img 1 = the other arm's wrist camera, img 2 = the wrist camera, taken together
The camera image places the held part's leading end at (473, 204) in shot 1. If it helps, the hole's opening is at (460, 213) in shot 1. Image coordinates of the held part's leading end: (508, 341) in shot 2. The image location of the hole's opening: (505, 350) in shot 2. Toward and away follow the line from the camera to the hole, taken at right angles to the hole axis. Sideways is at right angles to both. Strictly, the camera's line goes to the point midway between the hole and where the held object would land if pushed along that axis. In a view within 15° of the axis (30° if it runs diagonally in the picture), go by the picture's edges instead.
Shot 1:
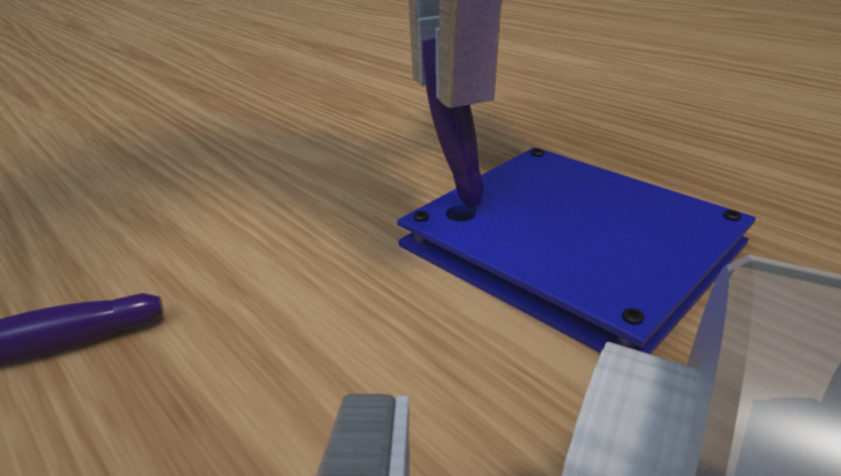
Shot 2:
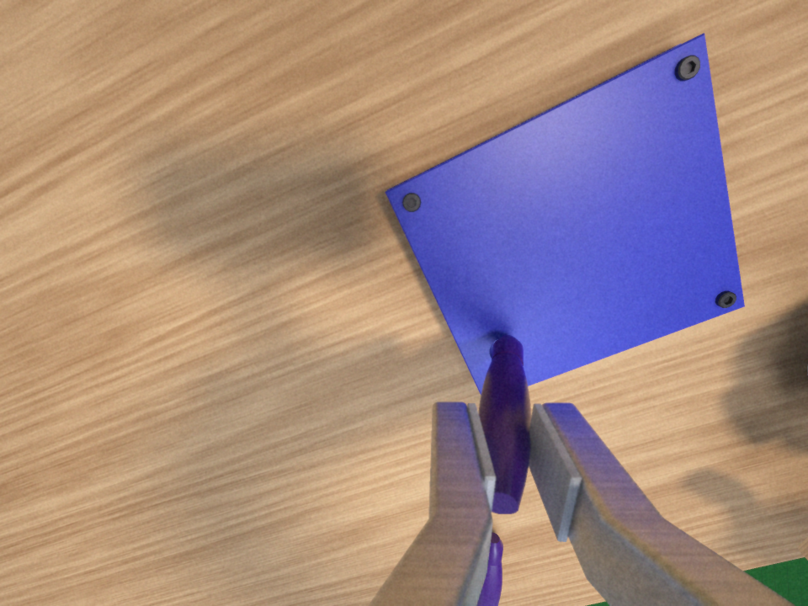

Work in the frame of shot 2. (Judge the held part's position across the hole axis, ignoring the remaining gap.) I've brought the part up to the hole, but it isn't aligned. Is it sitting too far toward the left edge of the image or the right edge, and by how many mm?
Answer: The right edge, 2.2 mm

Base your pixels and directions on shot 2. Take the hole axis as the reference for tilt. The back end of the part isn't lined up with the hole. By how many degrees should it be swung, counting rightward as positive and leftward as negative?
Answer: +17°

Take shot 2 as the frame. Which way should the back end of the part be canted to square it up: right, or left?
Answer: It should be canted right.

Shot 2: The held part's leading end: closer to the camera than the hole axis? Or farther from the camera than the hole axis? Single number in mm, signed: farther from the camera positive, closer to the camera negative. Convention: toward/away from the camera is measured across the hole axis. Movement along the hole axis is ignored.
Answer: -4.1

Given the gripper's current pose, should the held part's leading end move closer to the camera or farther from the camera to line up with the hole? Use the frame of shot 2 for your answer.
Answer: farther
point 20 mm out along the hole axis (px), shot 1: (461, 157)
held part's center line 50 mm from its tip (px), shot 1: (435, 47)
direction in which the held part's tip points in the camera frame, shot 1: [0.26, 0.90, 0.36]
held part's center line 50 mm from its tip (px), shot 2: (500, 491)
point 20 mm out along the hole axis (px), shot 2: (523, 387)
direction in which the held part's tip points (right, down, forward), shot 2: [0.27, -0.49, 0.83]
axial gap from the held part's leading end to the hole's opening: 2.5 mm
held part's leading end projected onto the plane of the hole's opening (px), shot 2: (506, 337)
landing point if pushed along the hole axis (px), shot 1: (473, 210)
